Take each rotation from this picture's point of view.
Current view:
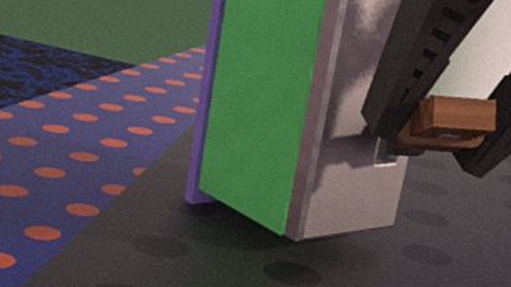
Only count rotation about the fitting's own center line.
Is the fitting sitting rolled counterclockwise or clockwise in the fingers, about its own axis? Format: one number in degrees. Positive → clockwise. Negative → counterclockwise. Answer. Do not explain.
-13.6

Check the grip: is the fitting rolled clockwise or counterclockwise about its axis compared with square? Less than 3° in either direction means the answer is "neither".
Counterclockwise
